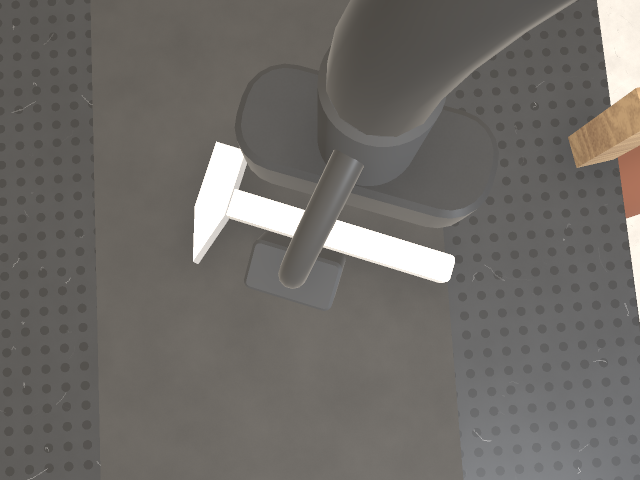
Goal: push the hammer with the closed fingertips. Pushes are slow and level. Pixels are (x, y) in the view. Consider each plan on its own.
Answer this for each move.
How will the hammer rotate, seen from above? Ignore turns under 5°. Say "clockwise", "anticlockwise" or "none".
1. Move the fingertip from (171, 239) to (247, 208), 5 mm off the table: anticlockwise
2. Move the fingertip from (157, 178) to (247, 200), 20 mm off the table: none
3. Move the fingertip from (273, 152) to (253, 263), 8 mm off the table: clockwise
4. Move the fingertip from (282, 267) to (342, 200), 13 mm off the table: anticlockwise
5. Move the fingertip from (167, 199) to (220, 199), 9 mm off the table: none
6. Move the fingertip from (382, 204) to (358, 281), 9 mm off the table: clockwise
